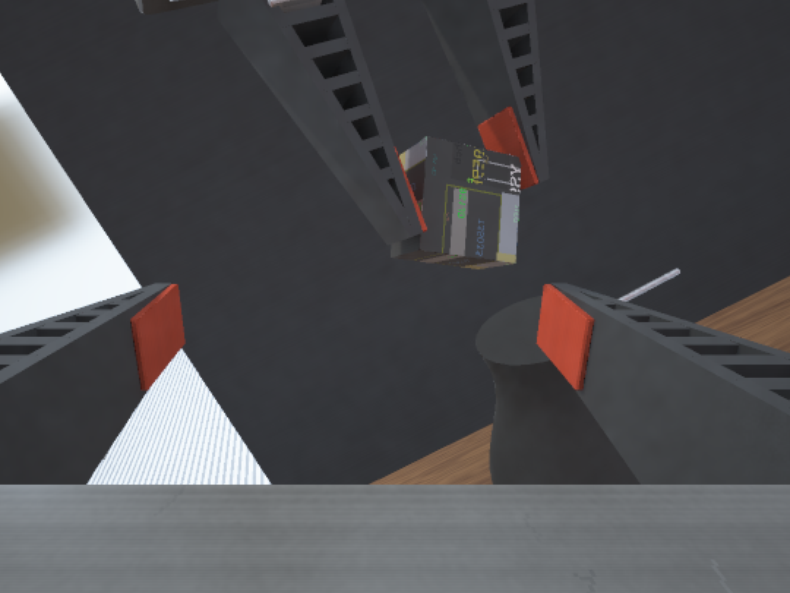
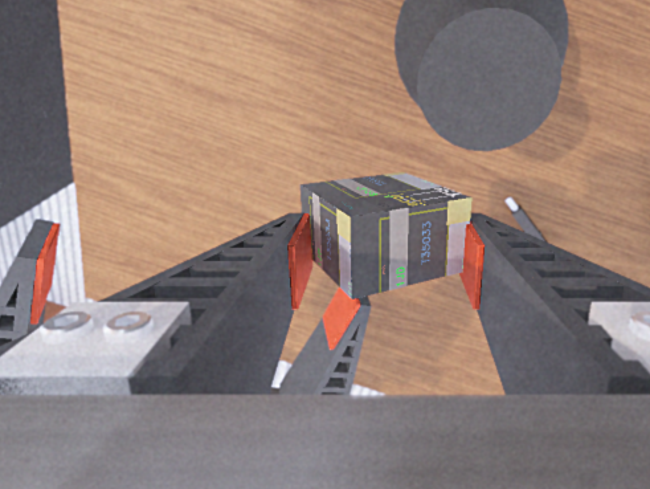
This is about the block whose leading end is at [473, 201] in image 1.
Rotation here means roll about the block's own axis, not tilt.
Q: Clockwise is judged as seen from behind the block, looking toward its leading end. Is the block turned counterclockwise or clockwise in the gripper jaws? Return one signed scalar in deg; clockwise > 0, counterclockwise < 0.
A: -28
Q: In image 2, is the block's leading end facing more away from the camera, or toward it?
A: away
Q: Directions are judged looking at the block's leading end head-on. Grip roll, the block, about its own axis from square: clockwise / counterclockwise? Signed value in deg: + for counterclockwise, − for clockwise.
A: -28
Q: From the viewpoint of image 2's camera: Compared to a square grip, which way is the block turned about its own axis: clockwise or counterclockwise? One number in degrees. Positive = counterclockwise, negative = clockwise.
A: 28
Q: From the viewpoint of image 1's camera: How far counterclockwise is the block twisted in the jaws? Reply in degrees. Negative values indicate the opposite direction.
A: -28
